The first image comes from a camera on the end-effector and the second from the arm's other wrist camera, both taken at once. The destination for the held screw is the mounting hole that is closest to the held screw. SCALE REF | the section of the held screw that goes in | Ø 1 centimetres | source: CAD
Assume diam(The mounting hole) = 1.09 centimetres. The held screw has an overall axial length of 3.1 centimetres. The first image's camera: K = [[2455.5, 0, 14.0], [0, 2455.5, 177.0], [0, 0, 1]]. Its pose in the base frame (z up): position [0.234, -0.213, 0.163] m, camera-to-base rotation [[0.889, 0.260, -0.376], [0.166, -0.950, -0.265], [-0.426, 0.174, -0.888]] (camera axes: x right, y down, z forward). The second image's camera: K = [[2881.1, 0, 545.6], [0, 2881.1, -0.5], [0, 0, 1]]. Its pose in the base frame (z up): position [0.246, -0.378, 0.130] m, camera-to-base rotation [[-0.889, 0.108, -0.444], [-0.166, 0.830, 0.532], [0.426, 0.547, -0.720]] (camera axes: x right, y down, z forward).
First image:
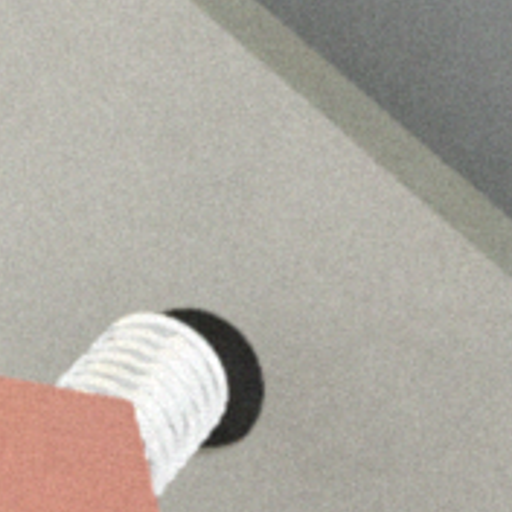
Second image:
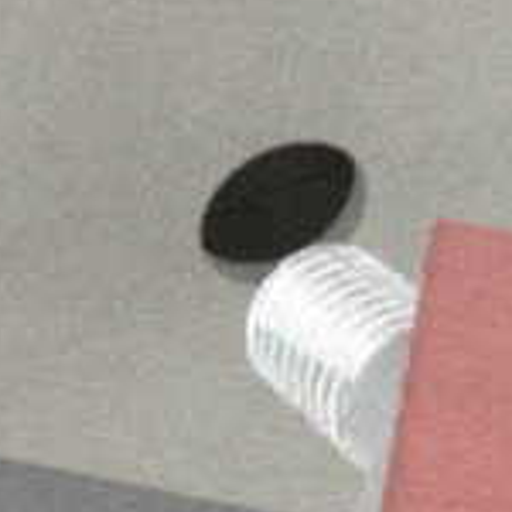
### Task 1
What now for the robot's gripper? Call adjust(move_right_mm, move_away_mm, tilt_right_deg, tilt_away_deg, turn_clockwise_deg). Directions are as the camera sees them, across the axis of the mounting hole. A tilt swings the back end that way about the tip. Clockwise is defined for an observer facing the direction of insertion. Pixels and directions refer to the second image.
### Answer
adjust(1.4, -2.2, -11, 15, 0)
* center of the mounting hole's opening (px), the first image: [192, 381]
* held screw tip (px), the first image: [165, 372]
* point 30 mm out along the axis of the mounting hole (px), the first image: [13, 504]
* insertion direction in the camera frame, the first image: [0.43, -0.17, 0.89]
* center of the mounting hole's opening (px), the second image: [284, 213]
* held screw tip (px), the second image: [318, 318]
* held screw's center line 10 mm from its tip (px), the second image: [393, 381]
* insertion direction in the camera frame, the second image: [-0.43, -0.55, 0.72]
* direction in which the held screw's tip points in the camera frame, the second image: [-0.49, -0.26, 0.83]
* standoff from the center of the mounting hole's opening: 6.9 mm
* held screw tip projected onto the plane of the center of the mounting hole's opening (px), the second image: [277, 247]
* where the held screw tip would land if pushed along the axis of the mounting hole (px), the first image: [201, 348]
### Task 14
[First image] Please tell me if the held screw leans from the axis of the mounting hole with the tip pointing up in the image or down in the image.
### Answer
up
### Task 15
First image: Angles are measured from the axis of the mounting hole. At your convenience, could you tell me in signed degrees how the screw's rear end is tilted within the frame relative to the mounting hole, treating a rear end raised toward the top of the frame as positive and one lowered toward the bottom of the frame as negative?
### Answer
-17°
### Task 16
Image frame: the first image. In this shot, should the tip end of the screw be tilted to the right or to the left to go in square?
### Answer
It should be tilted to the left.
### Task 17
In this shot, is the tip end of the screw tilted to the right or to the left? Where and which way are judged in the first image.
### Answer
It's tilted to the right.
